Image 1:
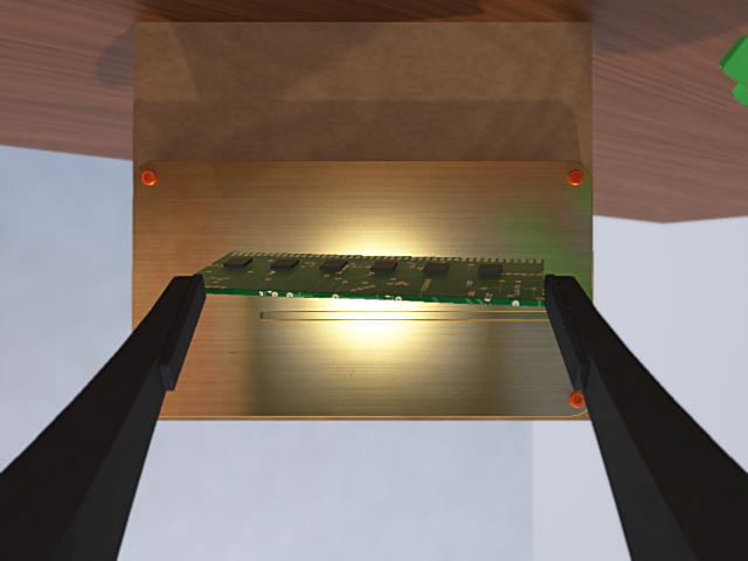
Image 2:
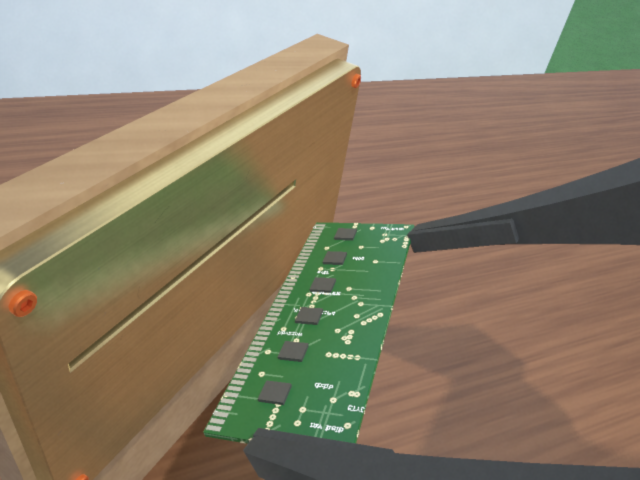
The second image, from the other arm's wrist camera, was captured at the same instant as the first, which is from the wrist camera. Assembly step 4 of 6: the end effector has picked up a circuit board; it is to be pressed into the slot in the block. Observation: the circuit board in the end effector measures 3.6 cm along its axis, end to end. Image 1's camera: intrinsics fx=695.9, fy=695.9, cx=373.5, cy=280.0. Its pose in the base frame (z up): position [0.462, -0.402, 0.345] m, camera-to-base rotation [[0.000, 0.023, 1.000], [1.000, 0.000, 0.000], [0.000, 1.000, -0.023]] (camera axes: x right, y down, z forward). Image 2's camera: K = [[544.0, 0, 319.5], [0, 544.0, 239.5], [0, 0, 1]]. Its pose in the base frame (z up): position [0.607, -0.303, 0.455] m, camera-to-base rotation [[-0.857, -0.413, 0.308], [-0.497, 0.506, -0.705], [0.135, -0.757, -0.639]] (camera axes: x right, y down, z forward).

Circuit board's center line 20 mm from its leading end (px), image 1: (362, 277)
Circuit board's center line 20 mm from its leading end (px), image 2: (336, 311)
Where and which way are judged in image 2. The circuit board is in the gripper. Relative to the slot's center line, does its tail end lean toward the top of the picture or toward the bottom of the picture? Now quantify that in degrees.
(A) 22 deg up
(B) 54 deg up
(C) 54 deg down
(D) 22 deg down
A
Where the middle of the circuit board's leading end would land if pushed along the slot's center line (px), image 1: (379, 261)
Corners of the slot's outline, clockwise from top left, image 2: (76, 358), (292, 182), (291, 188), (78, 364)
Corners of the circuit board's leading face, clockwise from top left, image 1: (238, 251), (535, 259), (535, 264), (239, 257)
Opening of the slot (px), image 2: (207, 255)
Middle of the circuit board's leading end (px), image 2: (272, 306)
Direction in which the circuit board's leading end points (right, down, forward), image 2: [-0.95, -0.03, 0.32]
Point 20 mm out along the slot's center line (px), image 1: (411, 317)
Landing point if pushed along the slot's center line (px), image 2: (225, 280)
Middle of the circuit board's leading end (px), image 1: (379, 258)
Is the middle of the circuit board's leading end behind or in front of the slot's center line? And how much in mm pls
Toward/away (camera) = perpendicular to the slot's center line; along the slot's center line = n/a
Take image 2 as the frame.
18.8 mm behind
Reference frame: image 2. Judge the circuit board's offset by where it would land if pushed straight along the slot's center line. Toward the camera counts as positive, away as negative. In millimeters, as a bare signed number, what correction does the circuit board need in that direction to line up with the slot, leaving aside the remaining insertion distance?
18.8
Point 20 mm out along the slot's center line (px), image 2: (266, 287)
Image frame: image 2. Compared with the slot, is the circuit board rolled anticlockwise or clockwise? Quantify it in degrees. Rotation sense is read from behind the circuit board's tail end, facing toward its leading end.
0 deg
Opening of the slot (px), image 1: (408, 315)
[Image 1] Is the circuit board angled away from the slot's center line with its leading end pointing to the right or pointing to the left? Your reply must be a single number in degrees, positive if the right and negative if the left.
13
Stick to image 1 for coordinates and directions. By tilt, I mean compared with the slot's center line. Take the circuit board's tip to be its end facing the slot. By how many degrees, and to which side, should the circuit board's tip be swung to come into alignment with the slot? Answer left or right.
13 degrees, left
